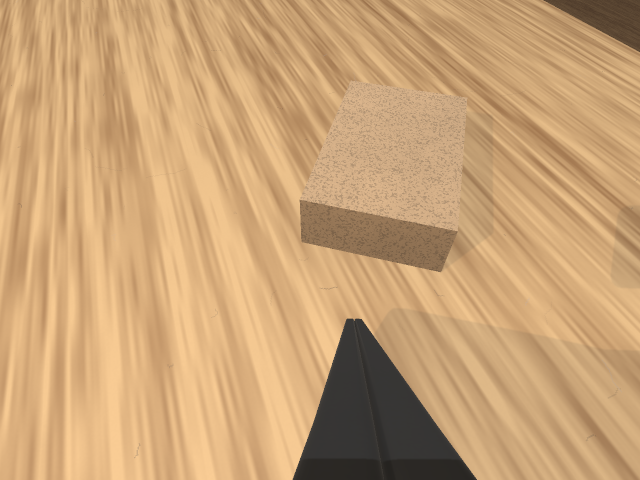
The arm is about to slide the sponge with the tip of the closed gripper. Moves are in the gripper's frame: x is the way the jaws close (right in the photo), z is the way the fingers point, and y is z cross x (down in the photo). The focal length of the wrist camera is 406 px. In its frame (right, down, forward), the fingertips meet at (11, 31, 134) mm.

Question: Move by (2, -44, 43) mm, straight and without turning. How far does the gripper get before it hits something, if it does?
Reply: About 43 mm

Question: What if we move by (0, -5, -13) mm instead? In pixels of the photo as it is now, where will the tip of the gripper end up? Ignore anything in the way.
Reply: (356, 338)

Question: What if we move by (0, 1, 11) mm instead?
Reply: (351, 320)
